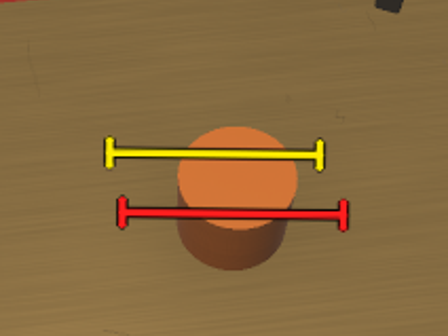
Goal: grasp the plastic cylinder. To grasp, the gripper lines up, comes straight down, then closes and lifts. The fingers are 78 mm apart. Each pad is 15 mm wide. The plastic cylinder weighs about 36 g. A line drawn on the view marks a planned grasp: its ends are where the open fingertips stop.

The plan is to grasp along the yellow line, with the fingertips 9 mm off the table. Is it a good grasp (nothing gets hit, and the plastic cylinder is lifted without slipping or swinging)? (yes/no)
no
